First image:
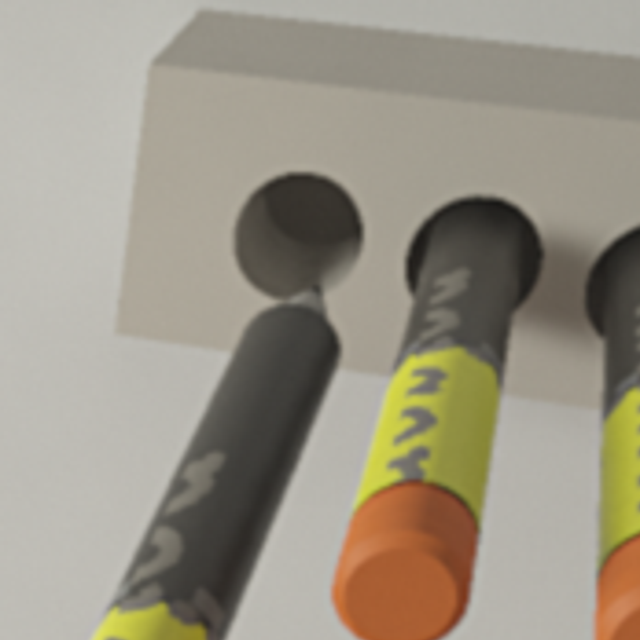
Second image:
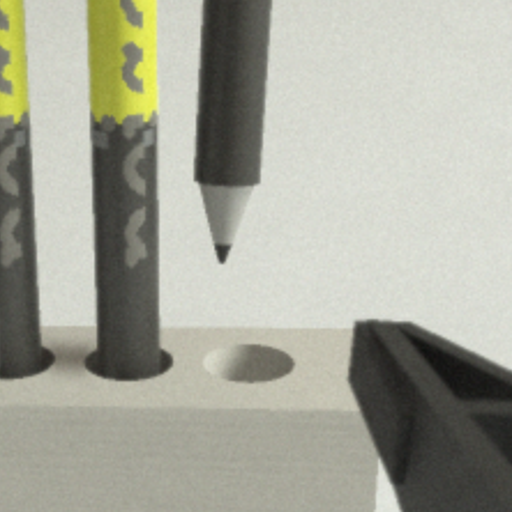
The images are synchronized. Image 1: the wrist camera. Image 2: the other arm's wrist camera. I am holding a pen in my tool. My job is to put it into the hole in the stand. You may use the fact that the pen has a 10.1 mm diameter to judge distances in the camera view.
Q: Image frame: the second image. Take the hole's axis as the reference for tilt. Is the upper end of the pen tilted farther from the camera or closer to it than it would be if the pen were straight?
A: farther
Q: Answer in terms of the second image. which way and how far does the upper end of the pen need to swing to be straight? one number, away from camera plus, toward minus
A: -9°
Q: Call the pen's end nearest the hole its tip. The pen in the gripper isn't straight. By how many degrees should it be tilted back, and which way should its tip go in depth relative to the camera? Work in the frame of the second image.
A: 9°, tip away from the camera
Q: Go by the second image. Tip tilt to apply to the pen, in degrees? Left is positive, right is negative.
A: -3°
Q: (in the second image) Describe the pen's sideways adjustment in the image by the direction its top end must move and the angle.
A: Left, 3°
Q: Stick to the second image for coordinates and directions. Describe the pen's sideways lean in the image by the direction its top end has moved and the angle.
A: Right, 3°
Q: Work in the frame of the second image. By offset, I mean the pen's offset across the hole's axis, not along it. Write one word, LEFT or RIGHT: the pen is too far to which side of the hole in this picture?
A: LEFT
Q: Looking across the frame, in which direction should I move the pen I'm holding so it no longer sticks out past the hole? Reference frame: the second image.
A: To the right.
